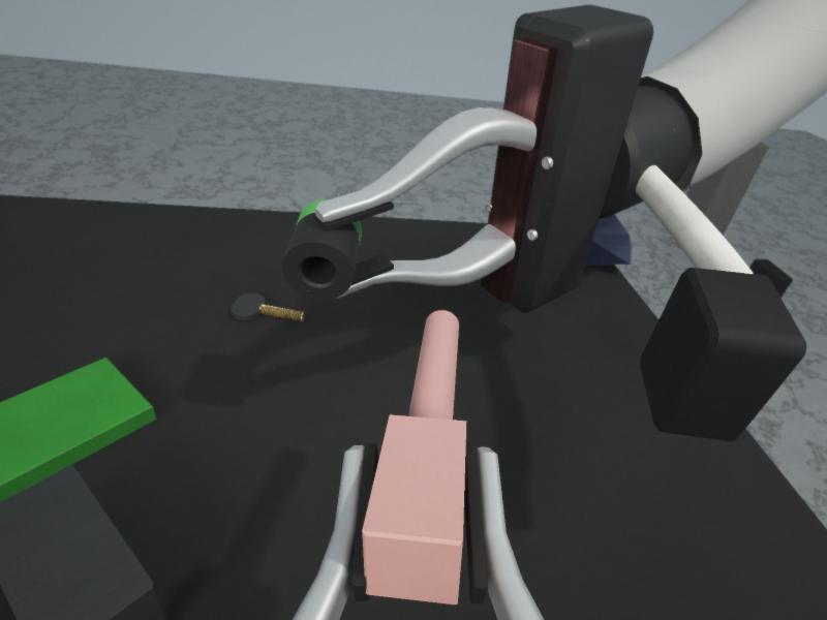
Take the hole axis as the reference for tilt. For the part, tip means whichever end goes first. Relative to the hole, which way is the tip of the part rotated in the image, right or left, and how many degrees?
Right, 7.0 degrees

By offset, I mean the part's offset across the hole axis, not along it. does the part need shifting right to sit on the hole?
no

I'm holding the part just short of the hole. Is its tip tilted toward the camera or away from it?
Away from the camera.

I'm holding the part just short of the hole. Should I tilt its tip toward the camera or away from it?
Toward the camera.
